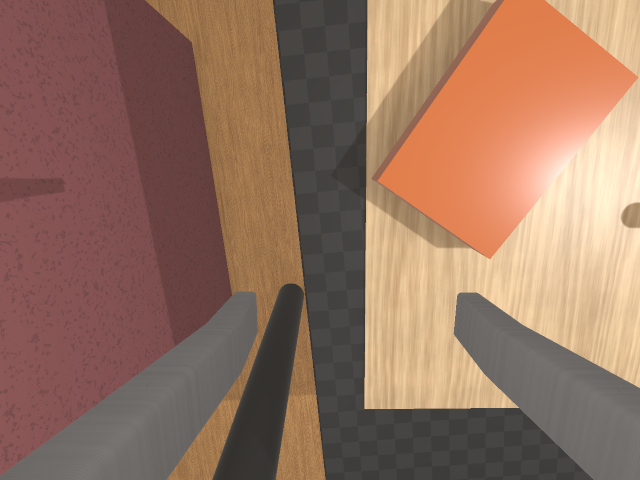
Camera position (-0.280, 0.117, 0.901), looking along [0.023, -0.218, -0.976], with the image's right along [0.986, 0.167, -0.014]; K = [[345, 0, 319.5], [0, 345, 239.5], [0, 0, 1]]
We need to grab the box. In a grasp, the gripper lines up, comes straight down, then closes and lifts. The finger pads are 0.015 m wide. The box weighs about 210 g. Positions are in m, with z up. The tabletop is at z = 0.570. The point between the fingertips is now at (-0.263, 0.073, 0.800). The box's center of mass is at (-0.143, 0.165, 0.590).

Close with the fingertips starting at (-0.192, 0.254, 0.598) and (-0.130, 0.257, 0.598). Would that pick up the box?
No.
